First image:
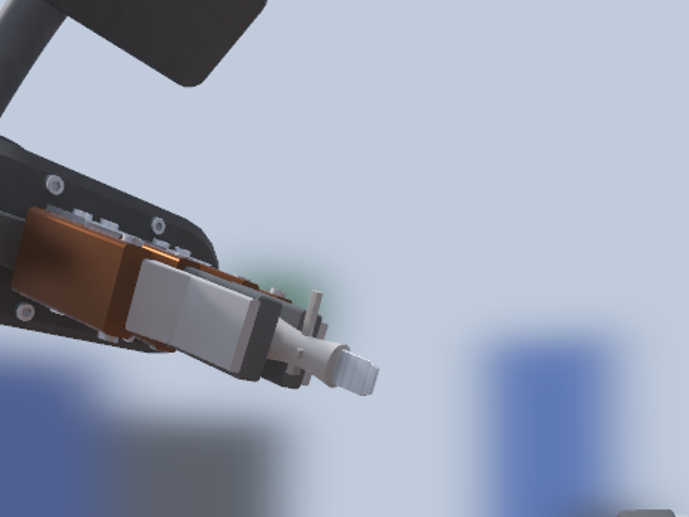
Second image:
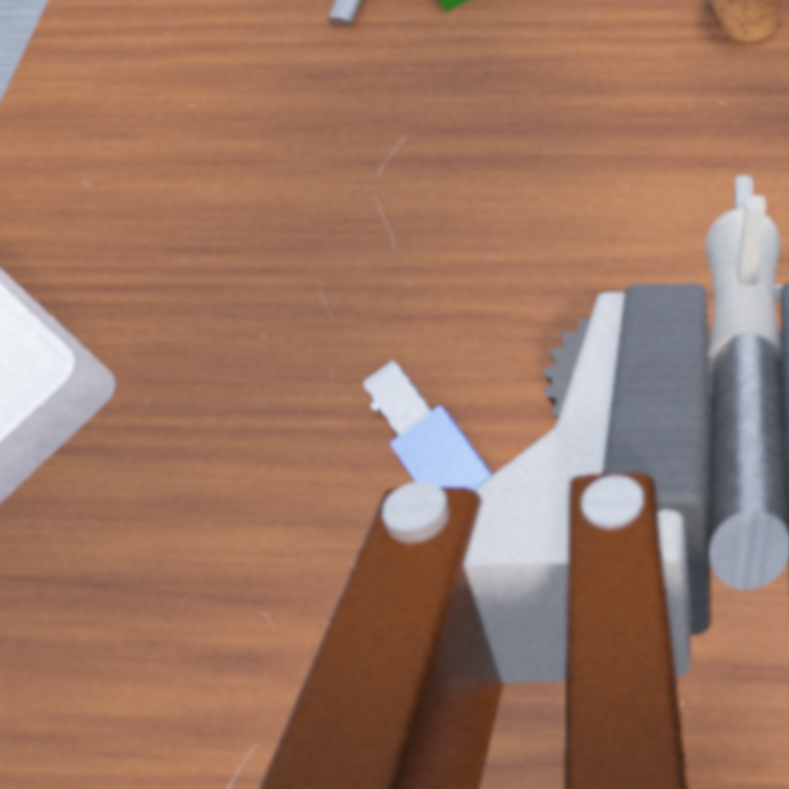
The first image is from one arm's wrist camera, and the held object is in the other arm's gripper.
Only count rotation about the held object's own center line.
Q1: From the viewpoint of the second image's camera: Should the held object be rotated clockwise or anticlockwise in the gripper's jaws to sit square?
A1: Anticlockwise
